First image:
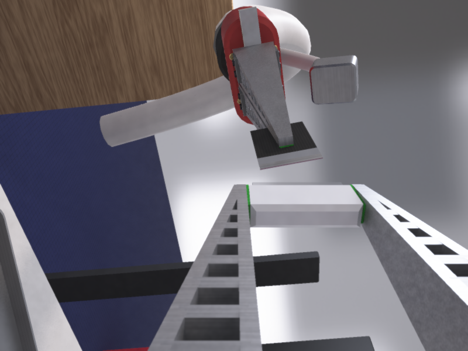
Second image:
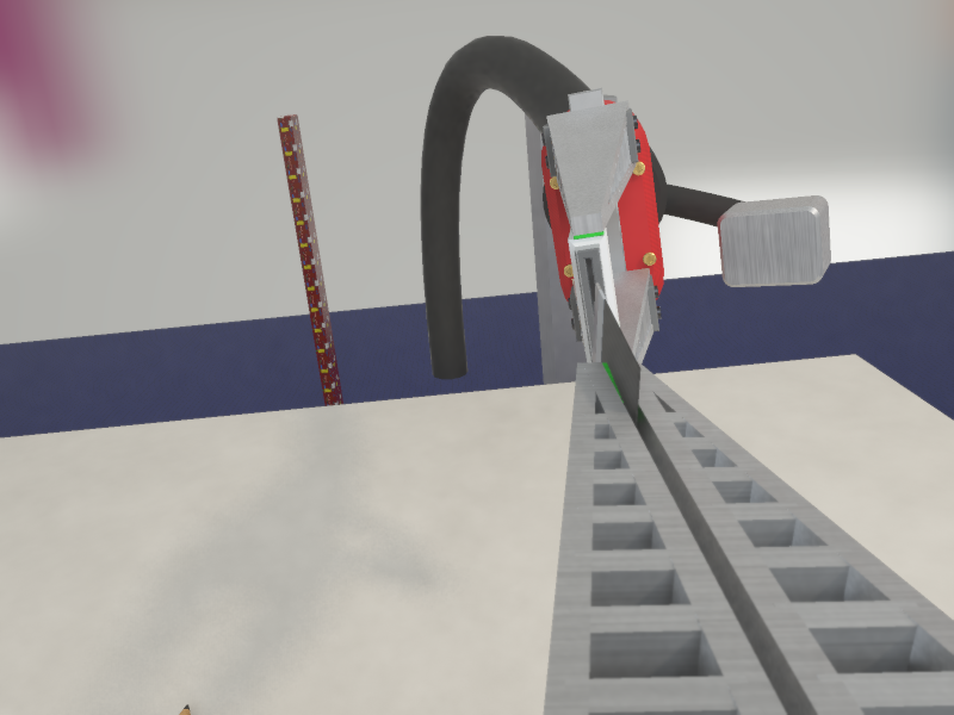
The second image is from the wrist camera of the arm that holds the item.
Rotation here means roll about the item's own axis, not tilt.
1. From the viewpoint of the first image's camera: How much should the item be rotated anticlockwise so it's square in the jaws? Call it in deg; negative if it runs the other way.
0

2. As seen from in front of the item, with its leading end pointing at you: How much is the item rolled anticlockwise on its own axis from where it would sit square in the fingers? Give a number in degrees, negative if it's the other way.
0

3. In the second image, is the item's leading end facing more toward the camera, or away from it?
away
